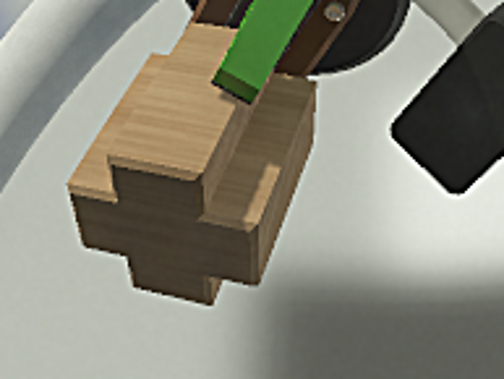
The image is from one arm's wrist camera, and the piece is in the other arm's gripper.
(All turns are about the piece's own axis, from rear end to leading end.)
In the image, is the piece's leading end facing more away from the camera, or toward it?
toward

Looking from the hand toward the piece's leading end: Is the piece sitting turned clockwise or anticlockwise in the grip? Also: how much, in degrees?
clockwise, 26°

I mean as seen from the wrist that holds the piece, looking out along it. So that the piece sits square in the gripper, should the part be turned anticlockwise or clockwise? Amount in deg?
anticlockwise, 26°

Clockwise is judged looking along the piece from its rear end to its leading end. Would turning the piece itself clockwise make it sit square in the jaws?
no
